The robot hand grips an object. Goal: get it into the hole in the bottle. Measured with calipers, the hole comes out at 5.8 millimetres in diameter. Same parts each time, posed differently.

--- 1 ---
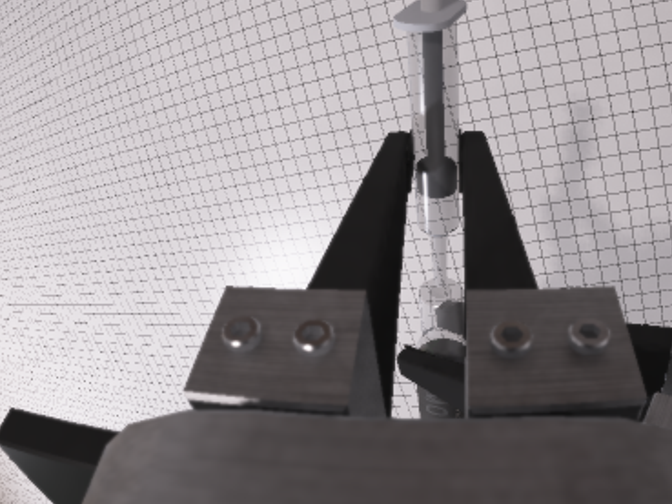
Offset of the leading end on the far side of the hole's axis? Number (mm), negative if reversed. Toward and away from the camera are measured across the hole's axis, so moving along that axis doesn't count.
0.0

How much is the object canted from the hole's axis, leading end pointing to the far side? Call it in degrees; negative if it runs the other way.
0

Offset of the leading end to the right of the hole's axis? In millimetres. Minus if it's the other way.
0.0
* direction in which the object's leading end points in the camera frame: [0.02, 0.86, 0.51]
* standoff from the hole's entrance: 2.9 mm

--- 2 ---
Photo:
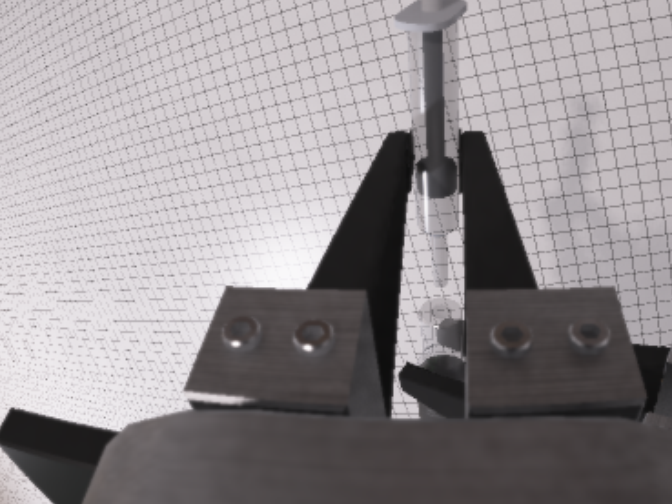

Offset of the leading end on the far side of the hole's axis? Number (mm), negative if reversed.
0.0

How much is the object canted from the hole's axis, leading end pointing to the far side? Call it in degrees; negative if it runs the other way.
0

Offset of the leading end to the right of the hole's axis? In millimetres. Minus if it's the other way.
0.0
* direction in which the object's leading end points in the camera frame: [0.01, 0.86, 0.51]
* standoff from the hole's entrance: 10.6 mm

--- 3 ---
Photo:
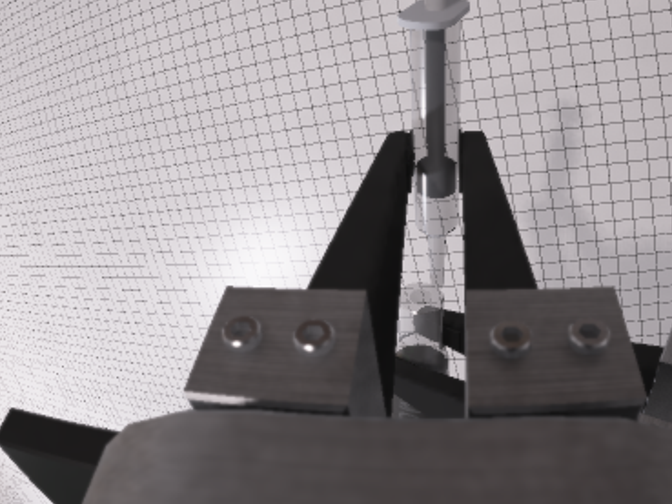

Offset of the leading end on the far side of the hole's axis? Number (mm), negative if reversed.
4.7

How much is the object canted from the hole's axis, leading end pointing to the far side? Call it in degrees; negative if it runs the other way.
-1

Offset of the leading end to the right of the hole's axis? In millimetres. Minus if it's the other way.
4.1
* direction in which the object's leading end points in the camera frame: [-0.01, 0.87, 0.50]
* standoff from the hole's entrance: 0.2 mm

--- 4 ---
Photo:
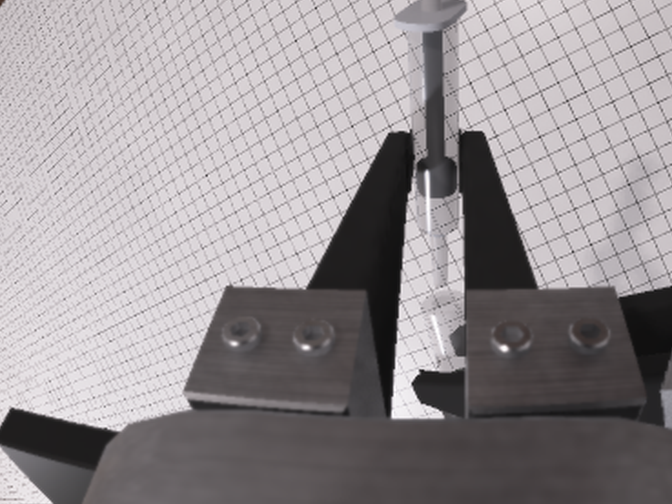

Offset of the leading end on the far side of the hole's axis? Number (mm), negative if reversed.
5.6

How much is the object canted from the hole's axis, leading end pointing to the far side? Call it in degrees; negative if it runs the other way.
16
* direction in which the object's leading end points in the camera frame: [0.01, 0.86, 0.51]
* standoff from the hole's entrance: 2.3 mm

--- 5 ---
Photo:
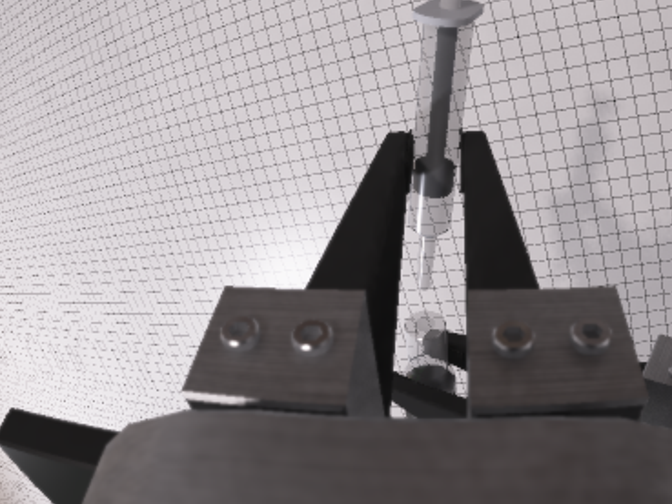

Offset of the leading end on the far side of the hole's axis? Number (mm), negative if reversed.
-3.4

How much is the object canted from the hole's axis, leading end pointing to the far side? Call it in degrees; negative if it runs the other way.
-2

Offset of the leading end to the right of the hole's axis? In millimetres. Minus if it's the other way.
0.1
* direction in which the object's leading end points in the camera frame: [-0.10, 0.88, 0.47]
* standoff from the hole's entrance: 17.9 mm
